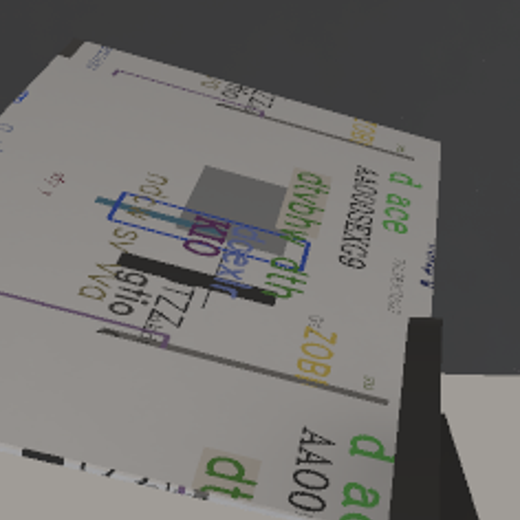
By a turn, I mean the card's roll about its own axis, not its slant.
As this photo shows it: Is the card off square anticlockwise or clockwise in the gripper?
Clockwise
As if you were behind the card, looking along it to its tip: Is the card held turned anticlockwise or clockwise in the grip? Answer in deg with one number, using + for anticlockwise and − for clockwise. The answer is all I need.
-14.8
